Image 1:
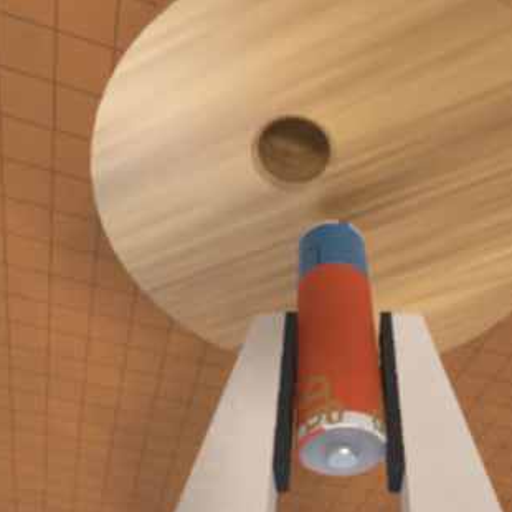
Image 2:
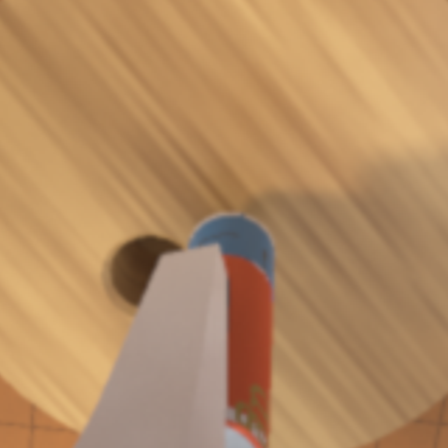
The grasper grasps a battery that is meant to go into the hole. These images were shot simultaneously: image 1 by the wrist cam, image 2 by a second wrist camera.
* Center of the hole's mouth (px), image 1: (293, 154)
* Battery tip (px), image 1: (331, 246)
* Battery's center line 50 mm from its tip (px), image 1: (342, 453)
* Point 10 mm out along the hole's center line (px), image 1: (291, 181)
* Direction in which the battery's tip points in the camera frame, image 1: [-0.04, -0.68, 0.73]
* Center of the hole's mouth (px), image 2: (151, 277)
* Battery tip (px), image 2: (231, 250)
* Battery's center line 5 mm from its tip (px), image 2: (229, 266)
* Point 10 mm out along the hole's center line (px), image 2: (143, 312)
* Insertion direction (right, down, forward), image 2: [0.02, -0.28, 0.96]
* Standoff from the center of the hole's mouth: 9.0 mm
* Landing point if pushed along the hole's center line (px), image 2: (234, 222)
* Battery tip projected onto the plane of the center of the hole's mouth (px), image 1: (331, 221)
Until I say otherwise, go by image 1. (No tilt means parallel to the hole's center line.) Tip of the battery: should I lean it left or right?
Right.
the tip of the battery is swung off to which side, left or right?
left
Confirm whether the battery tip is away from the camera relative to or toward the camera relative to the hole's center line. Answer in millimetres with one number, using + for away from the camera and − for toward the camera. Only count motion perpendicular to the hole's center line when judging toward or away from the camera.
16.1
